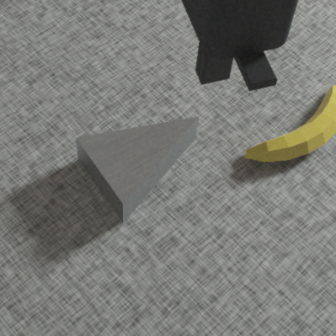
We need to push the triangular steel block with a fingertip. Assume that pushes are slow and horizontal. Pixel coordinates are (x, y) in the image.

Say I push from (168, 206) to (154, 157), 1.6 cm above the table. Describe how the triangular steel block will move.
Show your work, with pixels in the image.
In the image, it goes mostly up.
The center of mass is at (133, 162).
The push's line passes right of the center of mass.
Pushing up, right of the center of mass, turns it counterclockwise.
Answer: It slides, and turns counterclockwise by about 25° (seen from above).
